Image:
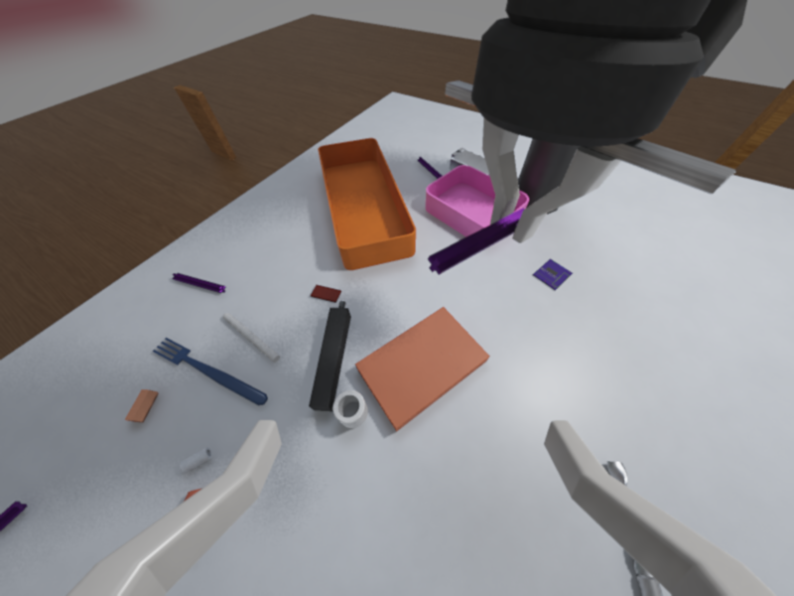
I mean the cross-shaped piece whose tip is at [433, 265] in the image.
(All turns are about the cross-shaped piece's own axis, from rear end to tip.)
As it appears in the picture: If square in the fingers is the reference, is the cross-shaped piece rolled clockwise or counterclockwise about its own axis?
Clockwise
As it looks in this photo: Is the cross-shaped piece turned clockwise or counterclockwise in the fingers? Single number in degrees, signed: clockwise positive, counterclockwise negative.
22.6
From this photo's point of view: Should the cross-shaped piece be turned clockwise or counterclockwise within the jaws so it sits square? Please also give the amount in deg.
22.6° counterclockwise
